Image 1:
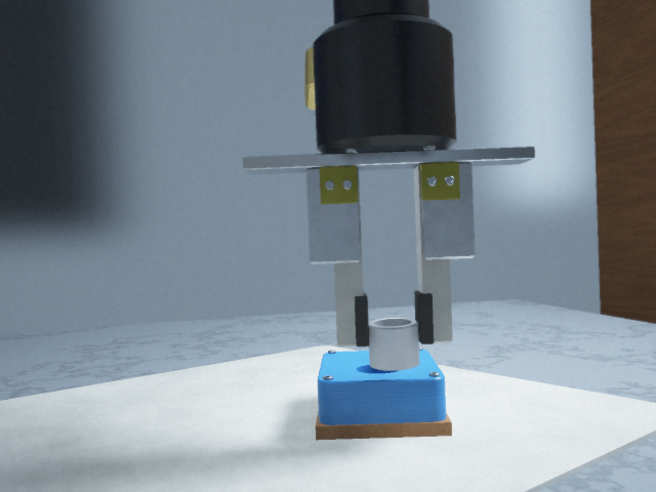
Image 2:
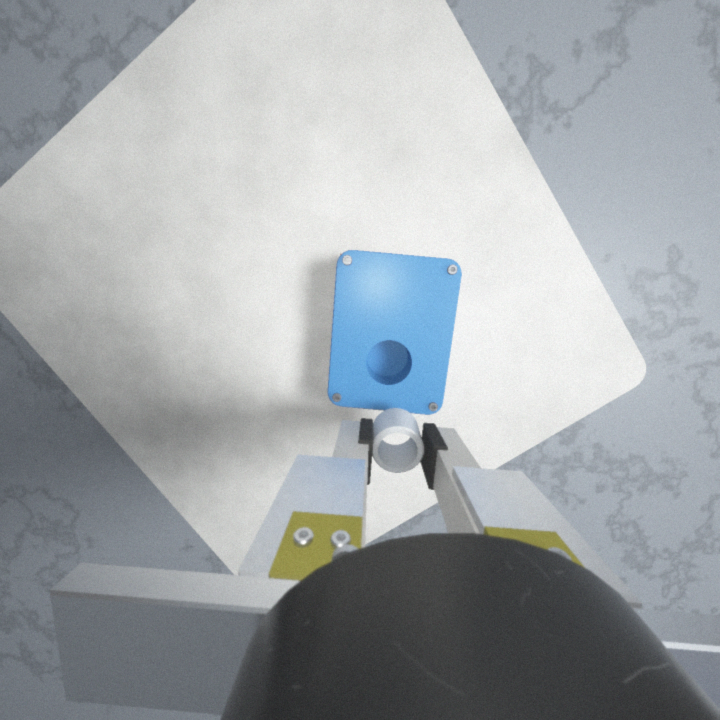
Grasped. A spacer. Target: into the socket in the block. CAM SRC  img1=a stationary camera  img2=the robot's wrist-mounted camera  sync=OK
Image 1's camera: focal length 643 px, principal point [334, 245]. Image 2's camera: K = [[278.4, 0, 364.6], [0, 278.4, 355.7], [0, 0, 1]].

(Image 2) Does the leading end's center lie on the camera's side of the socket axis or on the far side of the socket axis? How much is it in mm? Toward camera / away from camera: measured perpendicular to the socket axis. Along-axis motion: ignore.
33.2 mm to the far side
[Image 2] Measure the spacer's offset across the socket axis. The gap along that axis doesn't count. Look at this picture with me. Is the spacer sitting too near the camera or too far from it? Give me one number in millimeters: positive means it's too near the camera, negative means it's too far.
-33.2 mm
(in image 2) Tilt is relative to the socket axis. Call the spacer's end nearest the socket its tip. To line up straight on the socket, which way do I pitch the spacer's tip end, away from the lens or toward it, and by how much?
Away from the lens, 4°
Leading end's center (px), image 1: [394, 363]
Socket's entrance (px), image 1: [379, 368]
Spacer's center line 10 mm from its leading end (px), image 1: [393, 342]
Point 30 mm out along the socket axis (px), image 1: [376, 311]
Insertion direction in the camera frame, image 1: [0.04, 1.00, 0.01]
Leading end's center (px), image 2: [395, 429]
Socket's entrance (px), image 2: [389, 362]
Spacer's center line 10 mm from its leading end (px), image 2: [396, 439]
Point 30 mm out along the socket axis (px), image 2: [393, 376]
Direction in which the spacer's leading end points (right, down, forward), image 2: [0.05, -0.24, 0.97]
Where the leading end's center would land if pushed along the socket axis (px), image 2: [393, 422]
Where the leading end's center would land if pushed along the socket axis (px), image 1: [395, 382]
